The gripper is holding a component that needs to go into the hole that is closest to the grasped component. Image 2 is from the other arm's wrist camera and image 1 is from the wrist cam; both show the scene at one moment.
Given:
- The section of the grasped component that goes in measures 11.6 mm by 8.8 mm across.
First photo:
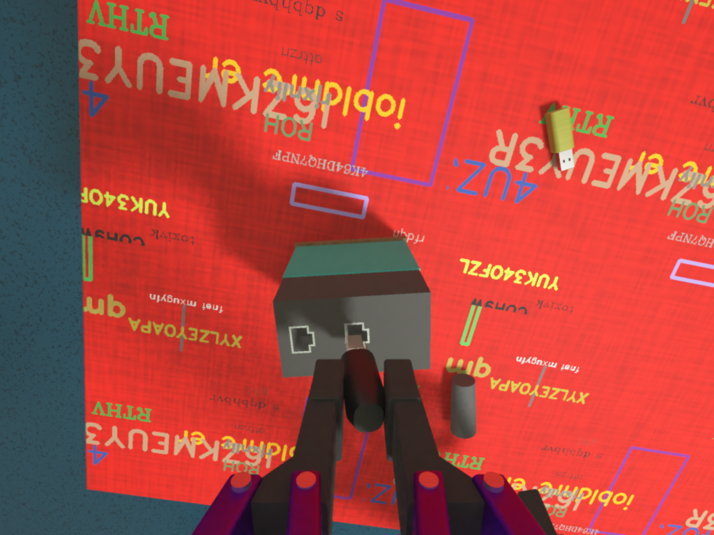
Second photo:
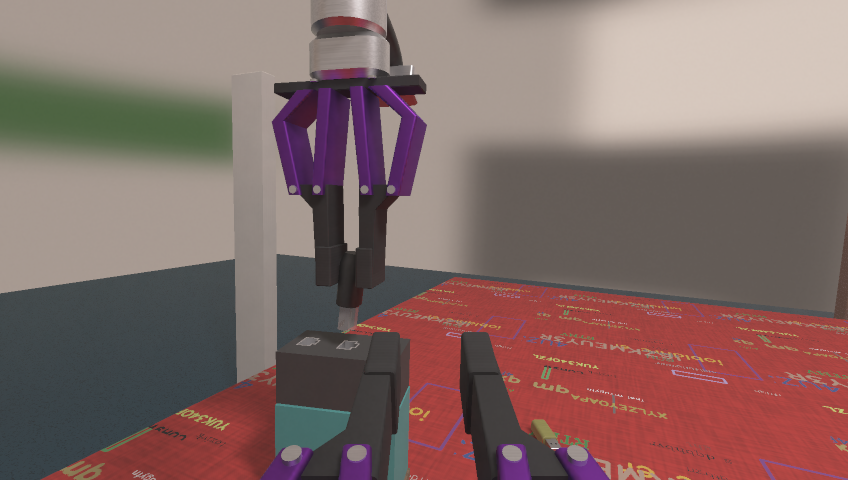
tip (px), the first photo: (353, 346)
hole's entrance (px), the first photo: (354, 336)
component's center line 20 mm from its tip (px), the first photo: (358, 372)
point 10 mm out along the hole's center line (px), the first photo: (355, 347)
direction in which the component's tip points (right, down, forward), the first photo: [-0.12, -0.32, 0.94]
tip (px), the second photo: (346, 327)
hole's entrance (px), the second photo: (347, 345)
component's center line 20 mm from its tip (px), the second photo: (349, 296)
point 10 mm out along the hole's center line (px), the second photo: (347, 329)
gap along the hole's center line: 10.4 mm
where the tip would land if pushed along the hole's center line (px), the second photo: (346, 344)
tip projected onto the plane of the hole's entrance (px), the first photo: (353, 335)

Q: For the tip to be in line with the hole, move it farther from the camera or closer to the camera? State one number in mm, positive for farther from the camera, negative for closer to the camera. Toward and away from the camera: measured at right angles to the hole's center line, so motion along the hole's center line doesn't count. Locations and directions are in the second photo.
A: -0.9

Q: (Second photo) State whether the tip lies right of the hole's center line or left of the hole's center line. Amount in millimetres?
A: 0.5 mm left

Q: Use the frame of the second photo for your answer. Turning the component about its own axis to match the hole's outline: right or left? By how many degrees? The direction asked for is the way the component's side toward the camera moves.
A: 3° right

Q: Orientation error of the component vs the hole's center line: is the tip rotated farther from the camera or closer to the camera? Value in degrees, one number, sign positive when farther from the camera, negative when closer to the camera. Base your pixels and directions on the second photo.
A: 2

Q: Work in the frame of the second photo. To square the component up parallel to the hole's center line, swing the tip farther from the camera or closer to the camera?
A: closer
